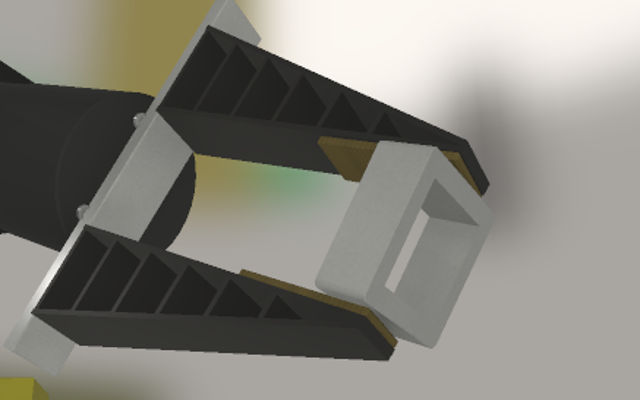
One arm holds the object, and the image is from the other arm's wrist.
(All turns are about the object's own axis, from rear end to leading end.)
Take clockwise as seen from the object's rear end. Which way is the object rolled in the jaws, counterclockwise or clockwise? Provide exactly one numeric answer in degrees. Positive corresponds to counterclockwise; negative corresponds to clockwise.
-9
